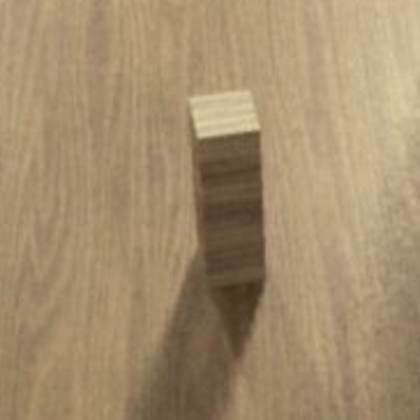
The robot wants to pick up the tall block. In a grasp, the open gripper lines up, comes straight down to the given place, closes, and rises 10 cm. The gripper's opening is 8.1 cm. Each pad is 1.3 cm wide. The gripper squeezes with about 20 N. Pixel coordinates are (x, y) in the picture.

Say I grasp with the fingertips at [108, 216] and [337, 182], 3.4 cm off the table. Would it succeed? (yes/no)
yes
